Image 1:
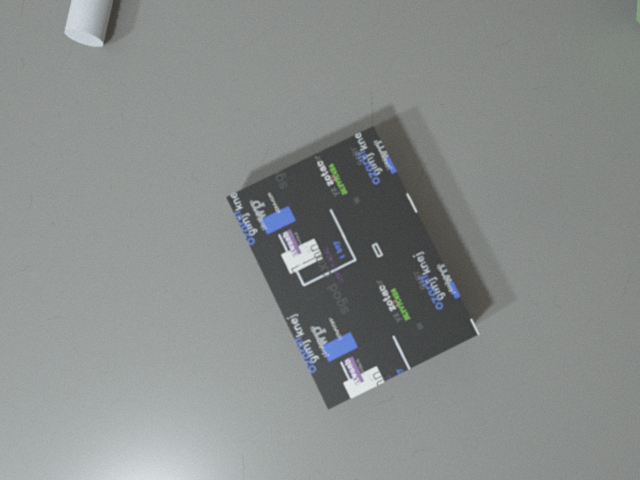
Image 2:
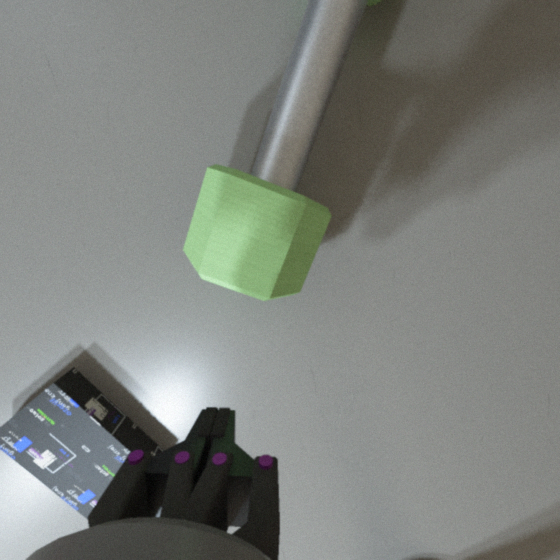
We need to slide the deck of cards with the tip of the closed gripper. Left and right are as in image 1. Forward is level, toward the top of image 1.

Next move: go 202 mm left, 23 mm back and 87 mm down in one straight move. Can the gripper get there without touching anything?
No
